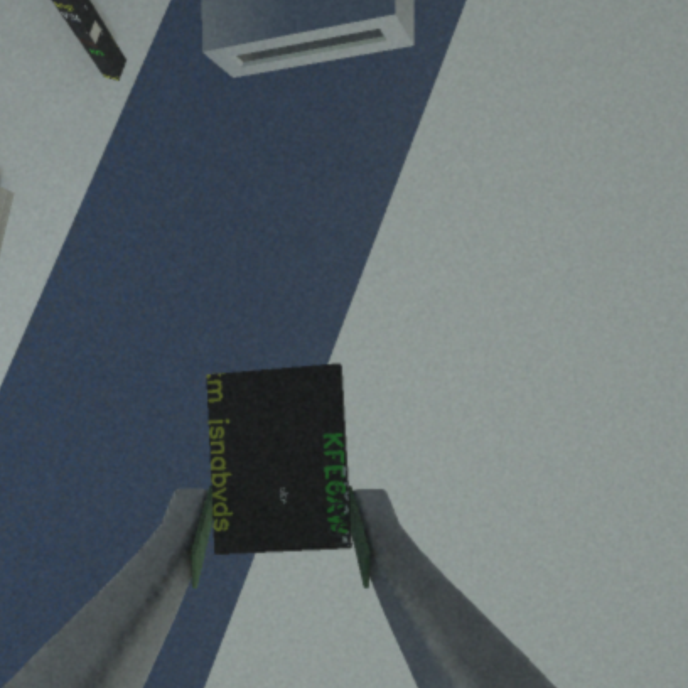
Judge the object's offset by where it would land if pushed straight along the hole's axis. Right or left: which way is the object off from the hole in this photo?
It's off to the left.
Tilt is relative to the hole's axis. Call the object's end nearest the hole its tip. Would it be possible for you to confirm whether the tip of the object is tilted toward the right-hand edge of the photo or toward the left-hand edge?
It is tilted toward the left-hand edge.
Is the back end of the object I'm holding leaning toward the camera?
Yes.
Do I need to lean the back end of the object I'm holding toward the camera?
No.
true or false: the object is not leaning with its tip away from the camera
false
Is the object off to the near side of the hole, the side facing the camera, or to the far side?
far
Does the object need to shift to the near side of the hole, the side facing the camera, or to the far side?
near
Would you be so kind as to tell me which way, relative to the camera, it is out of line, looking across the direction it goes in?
Away from the camera
